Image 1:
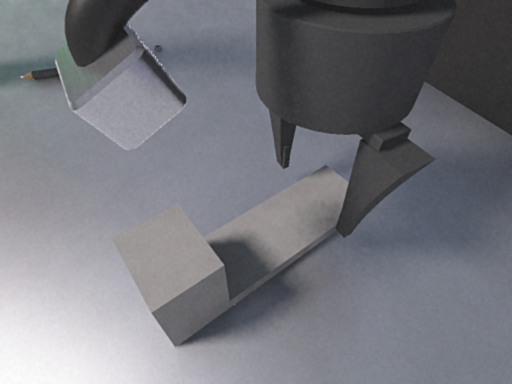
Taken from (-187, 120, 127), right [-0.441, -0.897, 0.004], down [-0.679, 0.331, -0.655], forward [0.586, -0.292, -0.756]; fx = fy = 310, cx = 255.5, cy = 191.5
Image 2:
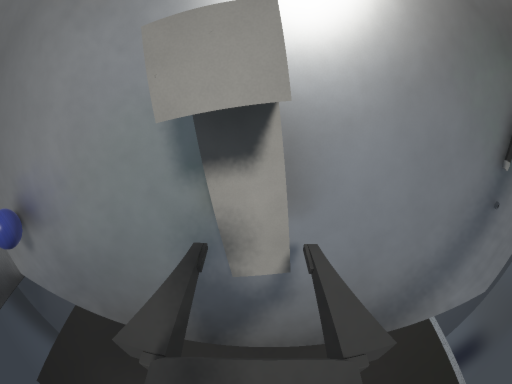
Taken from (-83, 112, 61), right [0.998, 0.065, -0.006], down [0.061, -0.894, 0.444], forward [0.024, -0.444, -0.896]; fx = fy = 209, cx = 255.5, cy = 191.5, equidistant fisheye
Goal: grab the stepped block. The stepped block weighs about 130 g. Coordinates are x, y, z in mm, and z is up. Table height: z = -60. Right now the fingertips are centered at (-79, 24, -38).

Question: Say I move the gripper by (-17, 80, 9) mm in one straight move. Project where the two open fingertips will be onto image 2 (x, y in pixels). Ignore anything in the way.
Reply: (162, 117) and (299, 114)

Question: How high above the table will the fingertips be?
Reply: 31 mm

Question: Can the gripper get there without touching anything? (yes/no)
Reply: yes

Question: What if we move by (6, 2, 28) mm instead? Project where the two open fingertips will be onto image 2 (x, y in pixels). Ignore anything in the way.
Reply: (209, 276) and (323, 276)
